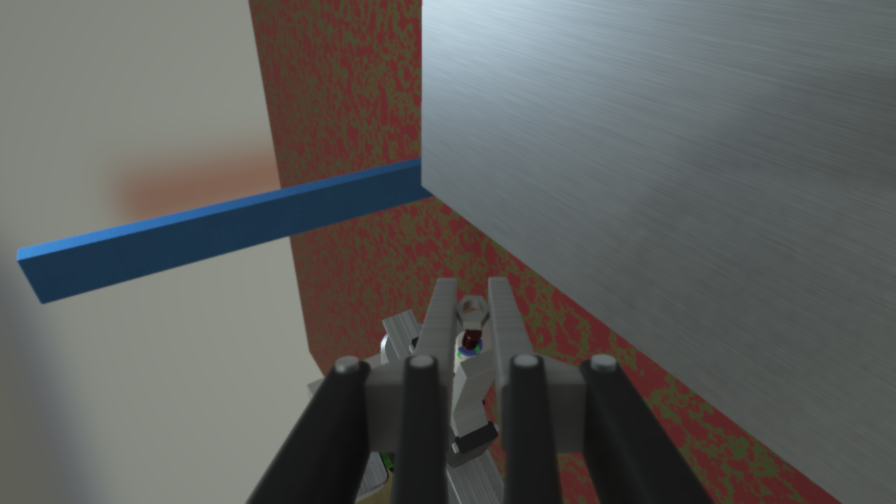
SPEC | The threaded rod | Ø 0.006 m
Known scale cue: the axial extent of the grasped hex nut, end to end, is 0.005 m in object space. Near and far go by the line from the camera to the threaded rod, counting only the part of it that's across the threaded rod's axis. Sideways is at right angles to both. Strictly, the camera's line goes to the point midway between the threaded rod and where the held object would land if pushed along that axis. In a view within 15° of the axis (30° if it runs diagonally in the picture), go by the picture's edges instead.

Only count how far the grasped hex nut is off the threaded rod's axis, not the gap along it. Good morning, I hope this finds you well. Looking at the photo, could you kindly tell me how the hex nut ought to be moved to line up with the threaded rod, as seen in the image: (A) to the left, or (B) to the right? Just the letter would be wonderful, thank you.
B
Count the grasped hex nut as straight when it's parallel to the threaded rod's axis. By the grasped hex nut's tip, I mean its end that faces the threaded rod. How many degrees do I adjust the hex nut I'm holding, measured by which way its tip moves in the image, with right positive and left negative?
-11°
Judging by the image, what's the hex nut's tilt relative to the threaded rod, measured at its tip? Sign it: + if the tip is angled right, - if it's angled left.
11°
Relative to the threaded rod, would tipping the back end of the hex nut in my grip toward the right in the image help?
Yes
